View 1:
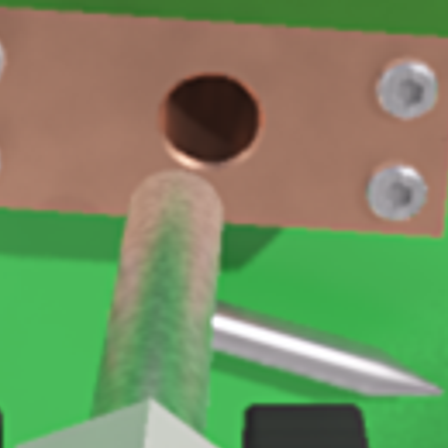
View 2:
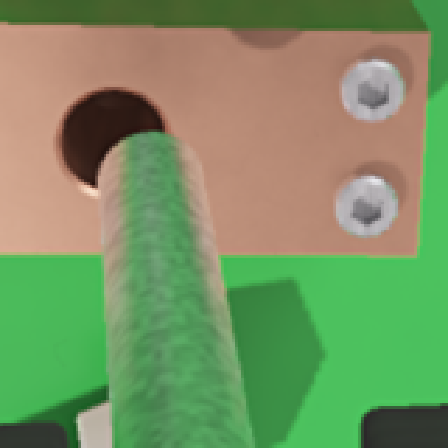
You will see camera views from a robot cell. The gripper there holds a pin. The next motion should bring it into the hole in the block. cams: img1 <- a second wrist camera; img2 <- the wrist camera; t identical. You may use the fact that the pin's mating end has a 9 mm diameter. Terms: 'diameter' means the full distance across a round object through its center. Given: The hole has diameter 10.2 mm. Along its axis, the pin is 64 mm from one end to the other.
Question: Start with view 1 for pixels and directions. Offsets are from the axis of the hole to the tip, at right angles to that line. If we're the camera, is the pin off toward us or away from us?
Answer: away from us

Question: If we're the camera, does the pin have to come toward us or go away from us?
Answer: toward us

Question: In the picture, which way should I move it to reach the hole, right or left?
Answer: right

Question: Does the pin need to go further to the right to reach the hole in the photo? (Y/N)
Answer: Y

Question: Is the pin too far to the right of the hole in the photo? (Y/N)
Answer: N

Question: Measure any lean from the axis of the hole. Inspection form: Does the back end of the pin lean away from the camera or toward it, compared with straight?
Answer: The back end leans 6° toward the camera.

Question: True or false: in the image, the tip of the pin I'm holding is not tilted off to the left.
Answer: True
